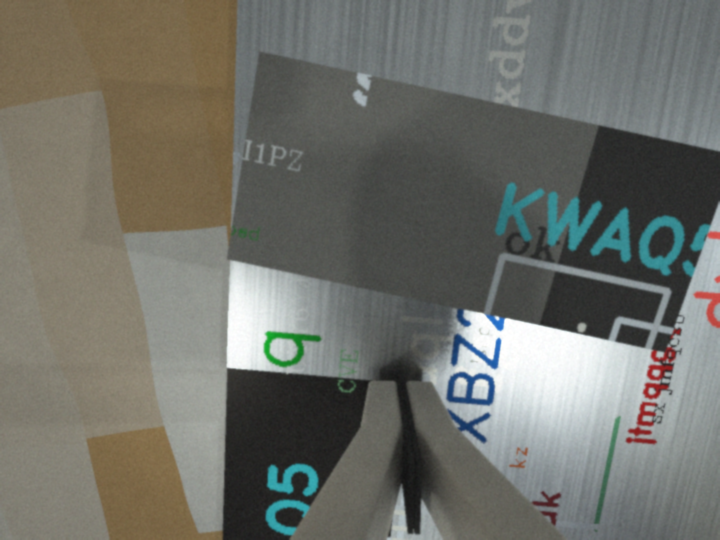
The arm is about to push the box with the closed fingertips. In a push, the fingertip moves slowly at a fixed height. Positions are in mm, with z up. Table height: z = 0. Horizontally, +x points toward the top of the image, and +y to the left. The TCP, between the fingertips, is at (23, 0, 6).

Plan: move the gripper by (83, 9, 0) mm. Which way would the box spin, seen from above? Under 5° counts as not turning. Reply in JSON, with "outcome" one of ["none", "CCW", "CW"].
{"outcome": "CW"}
